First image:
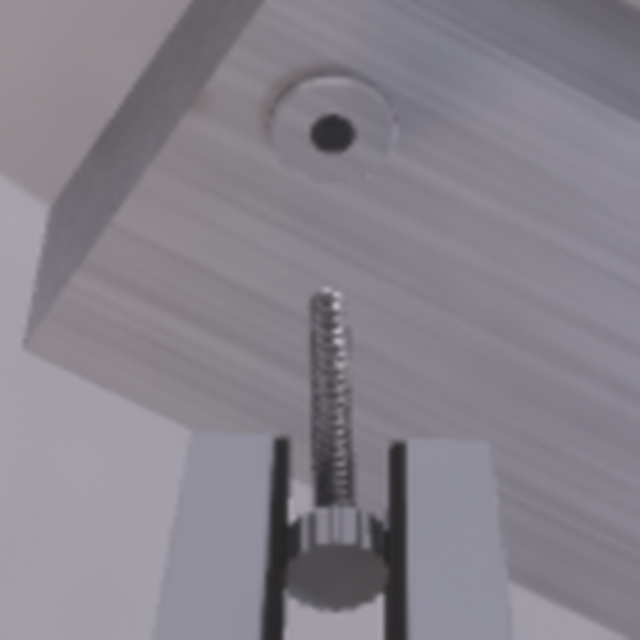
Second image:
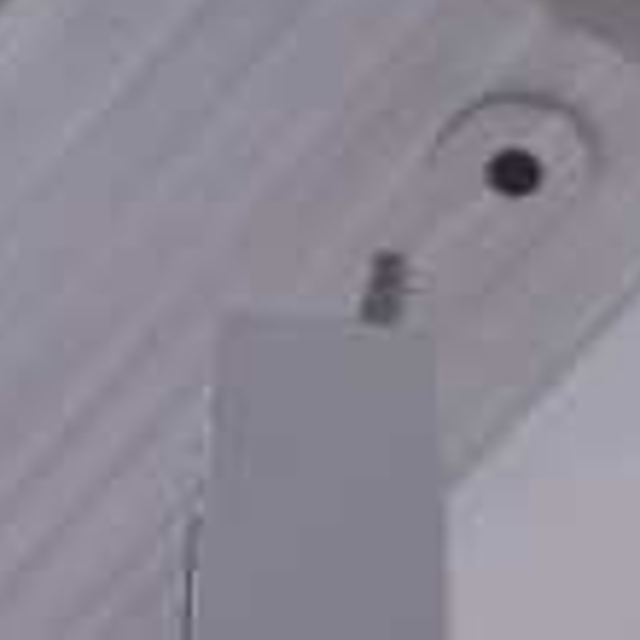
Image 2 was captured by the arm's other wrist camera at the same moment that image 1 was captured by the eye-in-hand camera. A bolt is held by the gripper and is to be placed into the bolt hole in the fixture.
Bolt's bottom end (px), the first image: (327, 301)
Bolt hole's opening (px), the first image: (332, 134)
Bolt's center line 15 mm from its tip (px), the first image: (333, 478)
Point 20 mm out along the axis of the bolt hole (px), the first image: (329, 317)
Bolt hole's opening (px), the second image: (514, 173)
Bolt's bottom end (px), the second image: (392, 268)
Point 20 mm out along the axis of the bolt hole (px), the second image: (516, 409)
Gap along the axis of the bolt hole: 10 mm
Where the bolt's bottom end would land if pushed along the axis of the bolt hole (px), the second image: (398, 157)
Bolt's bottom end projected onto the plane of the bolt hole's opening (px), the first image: (329, 212)
